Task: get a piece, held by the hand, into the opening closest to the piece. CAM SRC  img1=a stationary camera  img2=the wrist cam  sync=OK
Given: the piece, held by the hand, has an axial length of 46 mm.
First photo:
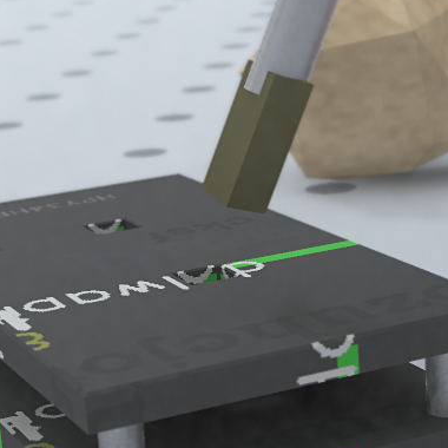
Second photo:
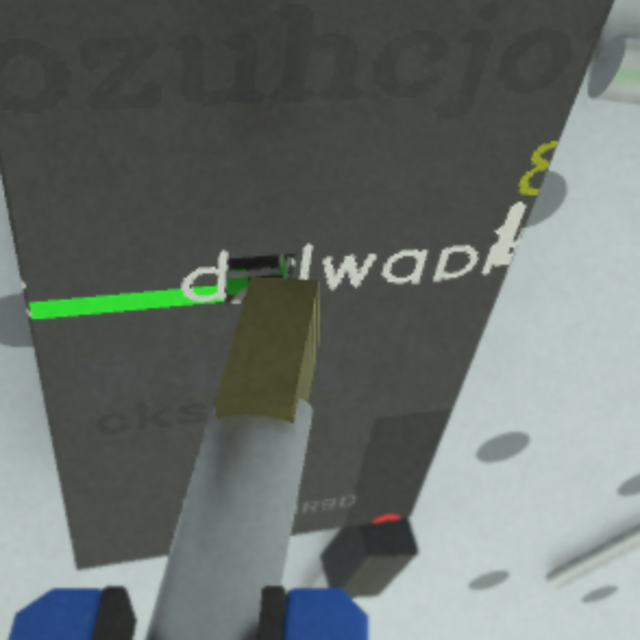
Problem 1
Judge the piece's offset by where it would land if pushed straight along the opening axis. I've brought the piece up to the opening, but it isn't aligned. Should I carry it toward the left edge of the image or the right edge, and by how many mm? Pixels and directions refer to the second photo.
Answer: The left edge, 2.0 mm

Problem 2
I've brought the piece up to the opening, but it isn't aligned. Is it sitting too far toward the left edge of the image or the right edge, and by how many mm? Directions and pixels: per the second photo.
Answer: The right edge, 2.0 mm

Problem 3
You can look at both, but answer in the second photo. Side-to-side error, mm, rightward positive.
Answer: 2.0 mm

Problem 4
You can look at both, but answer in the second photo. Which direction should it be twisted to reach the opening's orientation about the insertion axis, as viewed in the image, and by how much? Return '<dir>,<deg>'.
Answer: clockwise,8.0

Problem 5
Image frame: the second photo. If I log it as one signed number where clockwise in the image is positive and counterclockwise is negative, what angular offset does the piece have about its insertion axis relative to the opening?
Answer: -8.0°

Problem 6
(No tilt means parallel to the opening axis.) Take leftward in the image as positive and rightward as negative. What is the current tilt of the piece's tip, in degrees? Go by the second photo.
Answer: -17.6°

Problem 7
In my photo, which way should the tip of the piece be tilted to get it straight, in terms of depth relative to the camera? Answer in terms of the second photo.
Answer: Toward the camera

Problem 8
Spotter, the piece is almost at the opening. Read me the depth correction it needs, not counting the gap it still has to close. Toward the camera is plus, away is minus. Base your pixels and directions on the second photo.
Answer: -9.1 mm

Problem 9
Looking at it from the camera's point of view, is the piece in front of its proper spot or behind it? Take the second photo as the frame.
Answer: front

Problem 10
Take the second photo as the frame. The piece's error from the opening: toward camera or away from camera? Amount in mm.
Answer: Toward camera, 9.1 mm.
